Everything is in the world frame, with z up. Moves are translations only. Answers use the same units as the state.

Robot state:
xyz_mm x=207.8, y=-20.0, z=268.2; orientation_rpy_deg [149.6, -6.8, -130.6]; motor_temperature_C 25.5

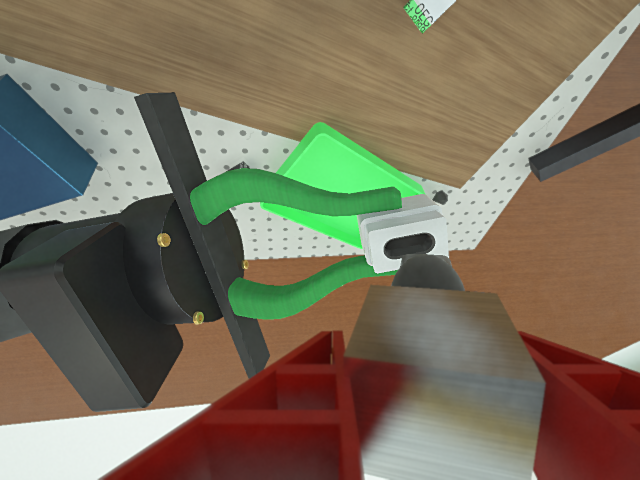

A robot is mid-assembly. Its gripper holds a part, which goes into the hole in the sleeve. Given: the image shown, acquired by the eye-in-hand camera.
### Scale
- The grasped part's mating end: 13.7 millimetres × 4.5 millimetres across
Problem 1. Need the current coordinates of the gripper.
x=207.8, y=-20.0, z=268.2

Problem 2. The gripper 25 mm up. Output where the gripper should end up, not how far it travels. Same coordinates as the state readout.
x=207.8, y=-20.0, z=293.2
